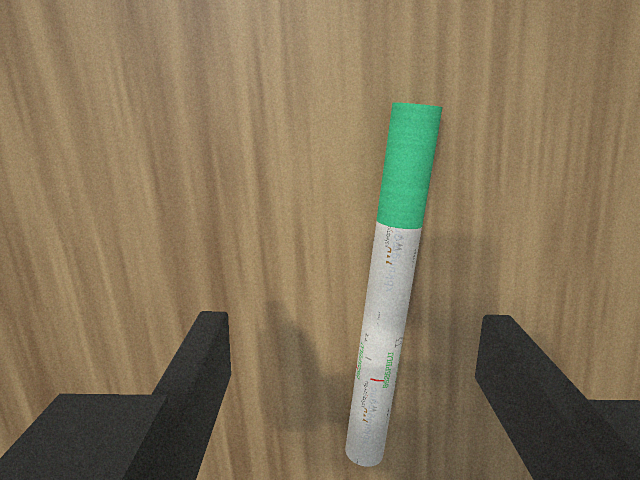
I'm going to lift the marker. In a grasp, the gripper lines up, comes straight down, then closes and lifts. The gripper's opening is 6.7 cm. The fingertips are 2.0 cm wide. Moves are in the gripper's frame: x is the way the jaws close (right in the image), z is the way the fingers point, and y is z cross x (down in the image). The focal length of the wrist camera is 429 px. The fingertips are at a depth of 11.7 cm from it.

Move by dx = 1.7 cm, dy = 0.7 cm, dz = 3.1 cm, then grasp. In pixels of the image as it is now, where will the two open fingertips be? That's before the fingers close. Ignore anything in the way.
(299, 313) and (493, 315)

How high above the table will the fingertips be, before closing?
2.1 cm

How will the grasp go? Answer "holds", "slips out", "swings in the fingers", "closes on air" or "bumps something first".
closes on air

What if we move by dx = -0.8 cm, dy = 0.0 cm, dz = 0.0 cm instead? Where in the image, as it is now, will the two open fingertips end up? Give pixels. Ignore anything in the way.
(199, 342) and (446, 345)

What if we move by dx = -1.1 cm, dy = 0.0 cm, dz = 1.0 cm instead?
(200, 325) and (428, 328)
